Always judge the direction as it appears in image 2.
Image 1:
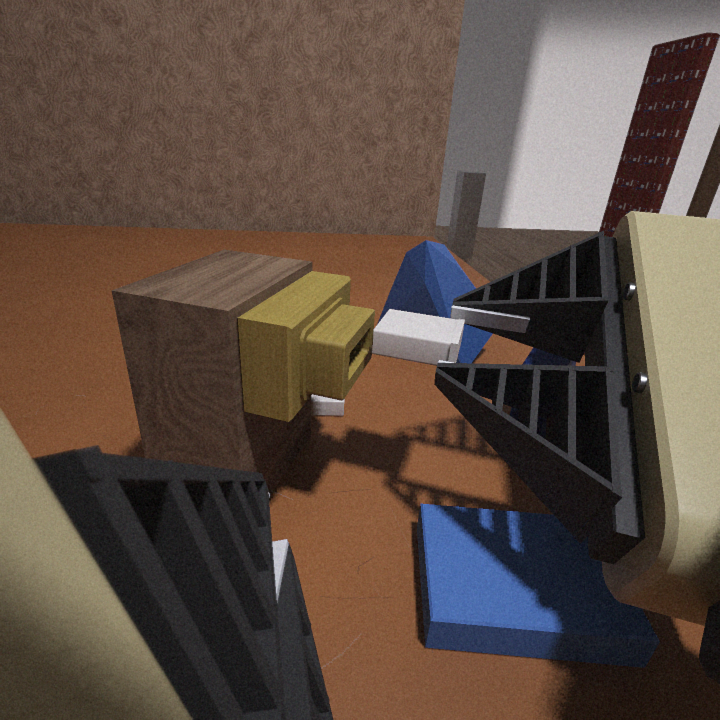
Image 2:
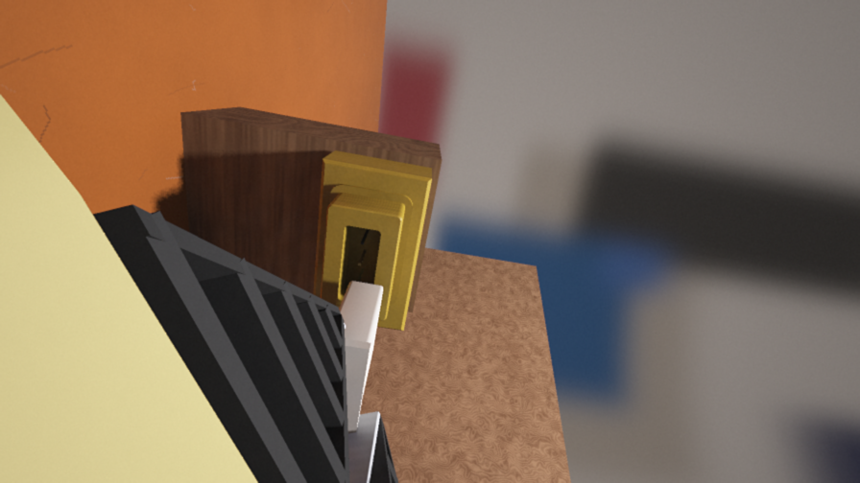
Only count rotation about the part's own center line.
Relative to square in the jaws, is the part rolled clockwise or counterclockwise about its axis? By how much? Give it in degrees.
clockwise, 24°
